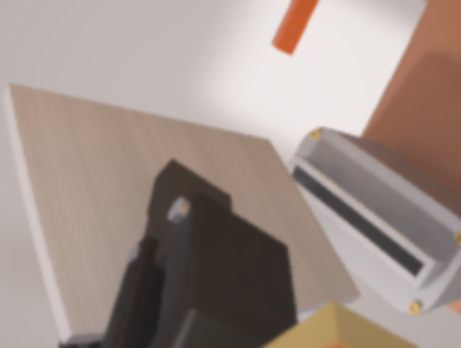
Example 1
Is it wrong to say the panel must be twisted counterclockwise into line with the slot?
No
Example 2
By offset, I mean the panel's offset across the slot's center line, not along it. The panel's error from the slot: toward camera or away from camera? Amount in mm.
Away from camera, 2.7 mm.
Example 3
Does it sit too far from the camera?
Yes.
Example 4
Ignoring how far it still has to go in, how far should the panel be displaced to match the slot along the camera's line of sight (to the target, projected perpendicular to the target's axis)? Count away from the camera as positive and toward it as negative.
-2.7 mm
